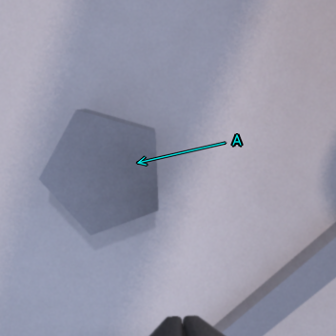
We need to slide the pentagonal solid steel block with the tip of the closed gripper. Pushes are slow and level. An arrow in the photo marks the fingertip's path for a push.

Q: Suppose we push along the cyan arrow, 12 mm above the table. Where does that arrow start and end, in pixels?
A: From [224, 142] to [138, 162]

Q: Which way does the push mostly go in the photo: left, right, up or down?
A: left

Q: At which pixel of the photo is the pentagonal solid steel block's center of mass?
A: [106, 170]

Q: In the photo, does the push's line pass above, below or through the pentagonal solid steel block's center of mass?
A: Through it

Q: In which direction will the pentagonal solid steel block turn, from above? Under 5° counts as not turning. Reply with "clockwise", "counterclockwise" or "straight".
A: straight
